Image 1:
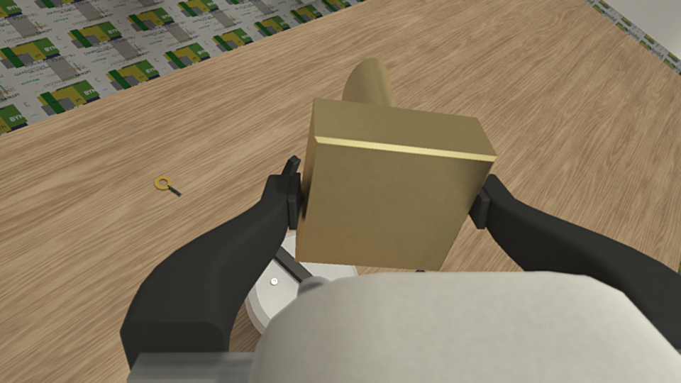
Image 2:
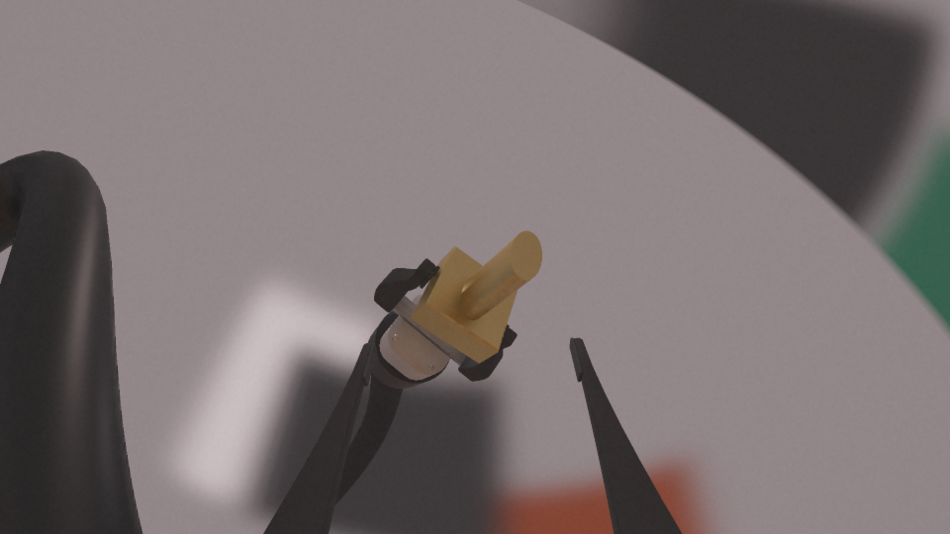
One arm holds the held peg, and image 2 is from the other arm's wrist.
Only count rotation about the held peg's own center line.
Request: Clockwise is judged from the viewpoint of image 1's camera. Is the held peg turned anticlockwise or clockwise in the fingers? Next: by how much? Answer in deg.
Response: Clockwise, 9.4 degrees
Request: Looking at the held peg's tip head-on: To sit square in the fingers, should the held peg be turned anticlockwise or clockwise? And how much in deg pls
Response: Clockwise, 9.4 degrees
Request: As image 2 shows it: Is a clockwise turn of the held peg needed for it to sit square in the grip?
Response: Yes
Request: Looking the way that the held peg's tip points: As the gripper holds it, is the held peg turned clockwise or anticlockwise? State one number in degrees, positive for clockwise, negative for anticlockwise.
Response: 9.4
